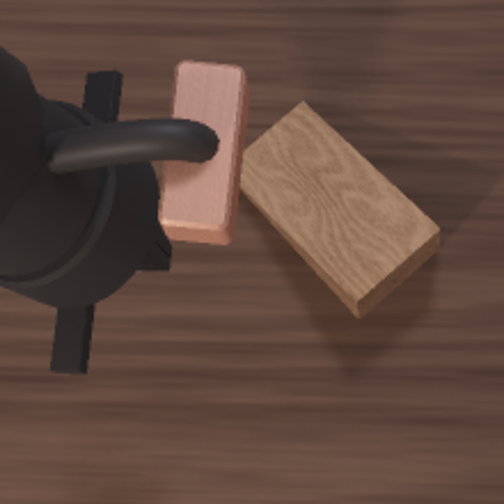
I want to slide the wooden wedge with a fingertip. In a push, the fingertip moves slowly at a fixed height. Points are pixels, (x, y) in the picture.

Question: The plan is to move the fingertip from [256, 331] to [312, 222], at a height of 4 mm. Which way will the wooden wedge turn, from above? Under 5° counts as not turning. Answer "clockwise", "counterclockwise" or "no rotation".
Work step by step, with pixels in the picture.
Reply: In the picture, it goes mostly up.
The center of mass is at [349, 224]. Projected to the push's height, it's at [349, 229].
The push's line passes left of the center of mass.
Pushing up, left of the center of mass, turns it clockwise.
Answer: clockwise
